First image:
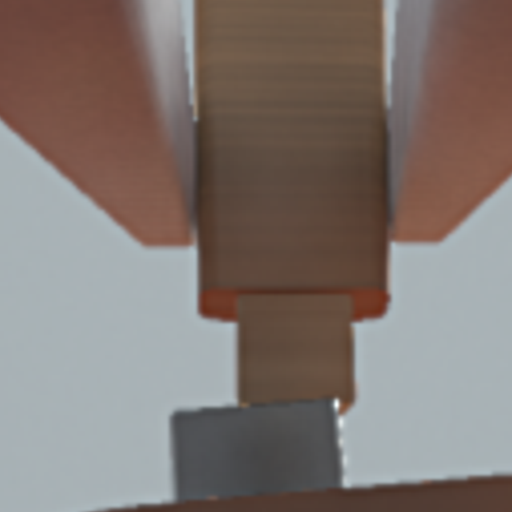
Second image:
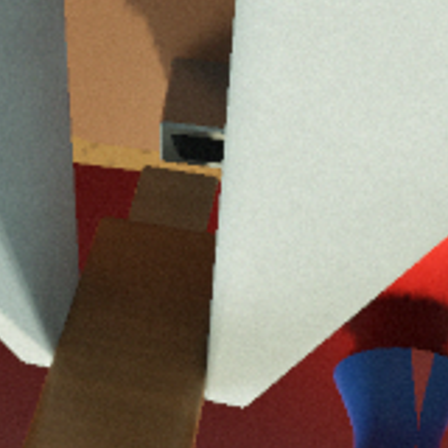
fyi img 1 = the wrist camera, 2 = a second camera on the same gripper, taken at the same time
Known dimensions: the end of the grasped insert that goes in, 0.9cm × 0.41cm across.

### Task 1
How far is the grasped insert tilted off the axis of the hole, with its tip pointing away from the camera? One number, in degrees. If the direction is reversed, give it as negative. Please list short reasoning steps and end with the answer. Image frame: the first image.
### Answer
Tip at (295, 411)
30 mm back along its center line: (289, 73)
If it were straight, that would be at (265, 76)
The difference has a component of 1.5 px closer to the camera
At about 6.41 px/mm, that's 1.5 / 6.41 = 0.2 mm
Its tail end leans asin(0.2 / 30) = 0° that way
Answer: 0
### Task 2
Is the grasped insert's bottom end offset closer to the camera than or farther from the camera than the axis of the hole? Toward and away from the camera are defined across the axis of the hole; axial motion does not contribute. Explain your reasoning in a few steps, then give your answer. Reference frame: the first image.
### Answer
The first image: tip at (295, 411), hole at (254, 418)
The second image: tip at (180, 181), hole at (211, 150)
Let g be the gap along the axis, d the offset away from the first image's camera, and s the offset to the right in the first image
s ≈ 3.1 mm
In the first image it looks 0.2 mm out along the axis: 0.95 g - 0.32 d + 0.01 s = 0.2
In the second image it looks 4.0 mm out along the axis: 0.79 g + 0.61 d + 0.03 s = 4.0
Solving: g = 1.6 mm, d = 4.3 mm
Answer: Farther
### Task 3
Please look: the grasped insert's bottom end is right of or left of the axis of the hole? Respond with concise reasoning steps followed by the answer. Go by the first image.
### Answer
Tip at (295, 411), hole at (254, 418)
Gap along the axis ≈ 1.7 mm
Pushed straight in, it lands at (297, 432)
Its miss has a component of 41.7 px right
Scale that way ≈ 13.65 px/mm
Offset = 41.7 / 13.65 = 3.1 mm
Answer: Right
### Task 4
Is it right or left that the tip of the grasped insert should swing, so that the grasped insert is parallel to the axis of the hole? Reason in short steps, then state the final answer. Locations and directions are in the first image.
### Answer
Tip at (295, 411)
30 mm back along its center line: (289, 73)
If it were straight, that would be at (265, 76)
The difference has a component of 24.6 px right
At about 11.75 px/mm, that's 24.6 / 11.75 = 2.1 mm
Its tail end leans asin(2.1 / 30) = 4° that way, so its tip points left
Answer: Right
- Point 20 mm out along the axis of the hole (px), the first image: (236, 174)
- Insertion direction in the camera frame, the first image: [0.08, 0.89, -0.45]
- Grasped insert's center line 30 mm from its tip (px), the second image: (119, 412)
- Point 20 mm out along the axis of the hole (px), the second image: (186, 303)
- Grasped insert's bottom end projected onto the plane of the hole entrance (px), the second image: (182, 169)
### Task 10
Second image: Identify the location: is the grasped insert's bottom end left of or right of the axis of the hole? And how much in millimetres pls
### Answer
Left, 2.8 mm
